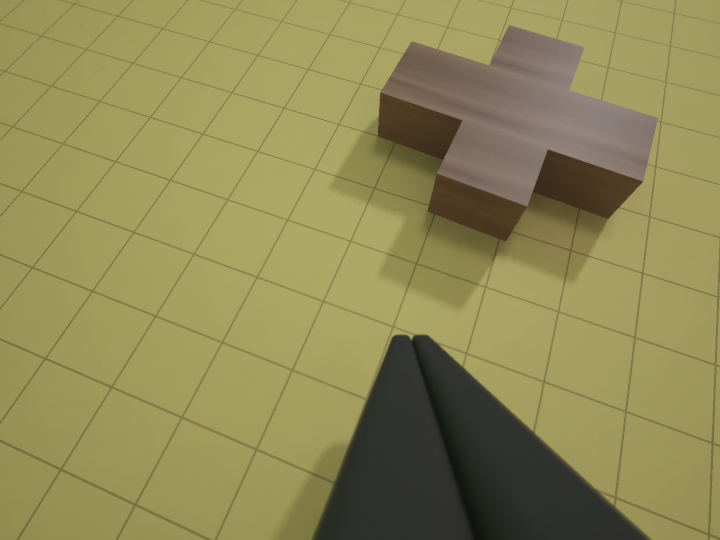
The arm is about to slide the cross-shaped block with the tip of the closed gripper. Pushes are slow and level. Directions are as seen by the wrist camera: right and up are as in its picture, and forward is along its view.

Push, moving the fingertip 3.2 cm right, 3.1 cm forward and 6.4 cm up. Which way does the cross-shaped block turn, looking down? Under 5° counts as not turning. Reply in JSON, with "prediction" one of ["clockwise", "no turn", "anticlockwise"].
{"prediction": "no turn"}

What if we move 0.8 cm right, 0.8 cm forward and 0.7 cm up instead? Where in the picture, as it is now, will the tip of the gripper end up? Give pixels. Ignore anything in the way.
[436, 333]
